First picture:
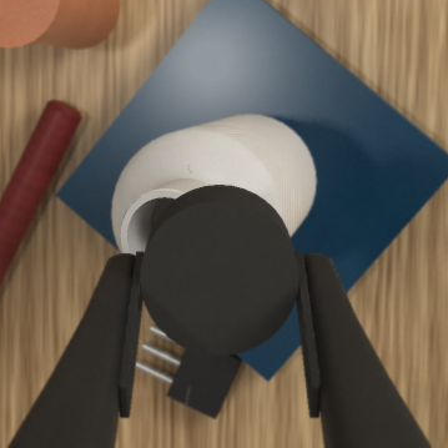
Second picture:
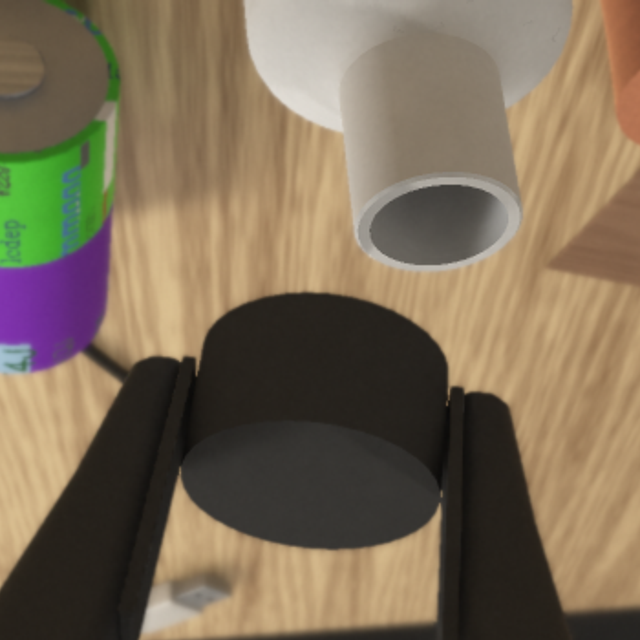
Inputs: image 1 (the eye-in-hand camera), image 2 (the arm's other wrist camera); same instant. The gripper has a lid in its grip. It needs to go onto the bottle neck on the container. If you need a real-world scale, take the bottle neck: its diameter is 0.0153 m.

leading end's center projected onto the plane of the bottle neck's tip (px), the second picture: (313, 229)
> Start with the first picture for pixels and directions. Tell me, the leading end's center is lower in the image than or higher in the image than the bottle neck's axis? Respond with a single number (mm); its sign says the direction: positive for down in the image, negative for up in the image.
+0.2
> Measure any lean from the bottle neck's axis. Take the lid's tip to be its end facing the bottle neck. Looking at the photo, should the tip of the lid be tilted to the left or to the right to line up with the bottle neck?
To the right.
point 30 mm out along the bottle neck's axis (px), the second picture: (482, 533)
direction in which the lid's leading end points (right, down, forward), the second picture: [0.05, -0.85, 0.52]
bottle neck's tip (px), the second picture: (439, 226)
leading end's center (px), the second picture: (326, 364)
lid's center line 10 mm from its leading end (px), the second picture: (313, 466)
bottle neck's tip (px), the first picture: (165, 236)
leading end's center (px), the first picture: (219, 256)
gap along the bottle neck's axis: 13.7 mm
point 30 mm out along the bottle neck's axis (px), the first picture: (109, 274)
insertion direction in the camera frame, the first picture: [0.19, -0.08, 0.98]
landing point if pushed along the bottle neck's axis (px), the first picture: (236, 240)
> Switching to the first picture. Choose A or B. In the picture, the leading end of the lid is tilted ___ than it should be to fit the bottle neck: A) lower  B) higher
B
